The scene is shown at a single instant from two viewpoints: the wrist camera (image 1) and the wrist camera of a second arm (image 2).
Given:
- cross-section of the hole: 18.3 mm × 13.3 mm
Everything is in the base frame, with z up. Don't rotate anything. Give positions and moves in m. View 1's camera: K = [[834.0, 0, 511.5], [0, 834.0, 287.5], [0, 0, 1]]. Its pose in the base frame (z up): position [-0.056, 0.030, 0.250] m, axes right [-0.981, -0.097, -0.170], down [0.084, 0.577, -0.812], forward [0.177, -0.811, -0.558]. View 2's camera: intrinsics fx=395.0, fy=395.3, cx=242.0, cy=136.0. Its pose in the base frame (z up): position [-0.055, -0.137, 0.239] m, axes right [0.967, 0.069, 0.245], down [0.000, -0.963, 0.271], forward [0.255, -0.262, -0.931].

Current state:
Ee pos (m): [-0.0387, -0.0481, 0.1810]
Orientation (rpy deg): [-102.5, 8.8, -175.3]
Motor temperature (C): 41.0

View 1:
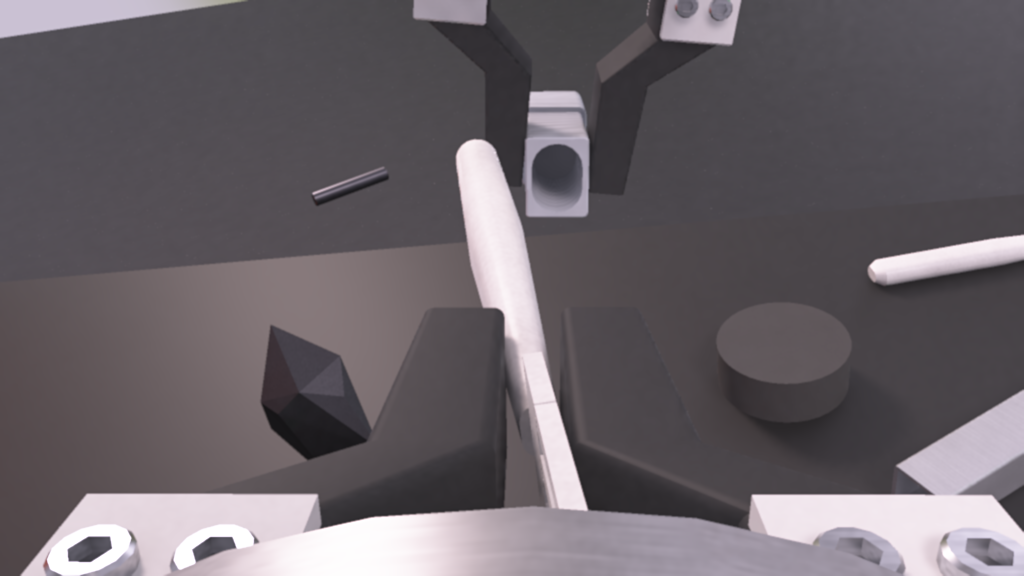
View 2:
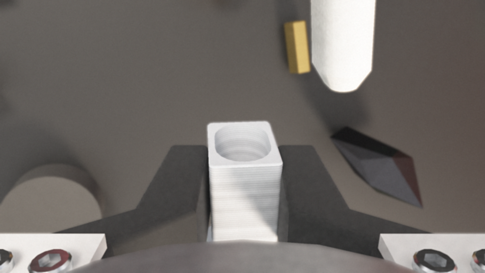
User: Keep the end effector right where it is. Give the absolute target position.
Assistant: [-0.0387, -0.0481, 0.1810]
